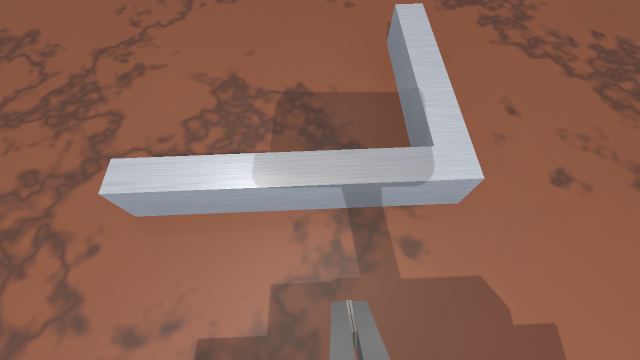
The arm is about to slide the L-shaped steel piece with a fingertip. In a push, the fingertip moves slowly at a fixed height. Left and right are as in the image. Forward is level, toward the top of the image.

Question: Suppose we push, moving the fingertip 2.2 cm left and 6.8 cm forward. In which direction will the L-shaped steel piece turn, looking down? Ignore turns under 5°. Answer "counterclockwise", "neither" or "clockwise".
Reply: clockwise

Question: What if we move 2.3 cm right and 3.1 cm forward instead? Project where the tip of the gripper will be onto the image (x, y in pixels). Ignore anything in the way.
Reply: [399, 228]

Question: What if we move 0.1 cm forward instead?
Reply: [348, 305]

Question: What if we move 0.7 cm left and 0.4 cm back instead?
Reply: [329, 319]

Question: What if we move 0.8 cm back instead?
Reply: [349, 331]

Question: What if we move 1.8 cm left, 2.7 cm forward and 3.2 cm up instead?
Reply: [295, 211]
